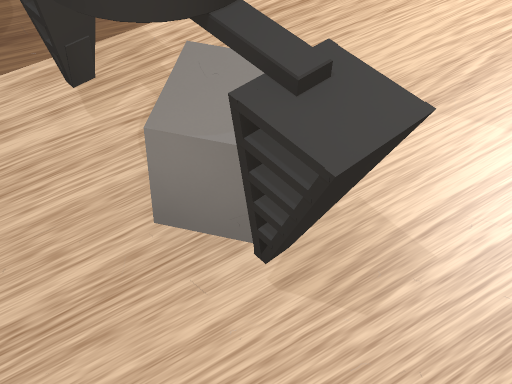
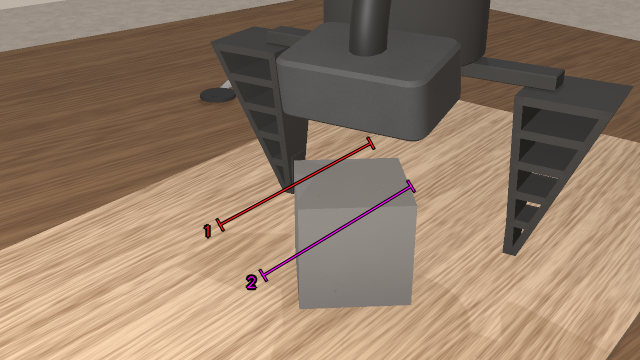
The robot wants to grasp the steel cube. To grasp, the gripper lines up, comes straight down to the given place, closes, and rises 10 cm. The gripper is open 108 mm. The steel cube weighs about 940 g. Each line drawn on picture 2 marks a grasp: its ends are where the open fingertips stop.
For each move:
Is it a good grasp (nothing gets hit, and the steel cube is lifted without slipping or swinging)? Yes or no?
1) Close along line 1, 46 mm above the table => No
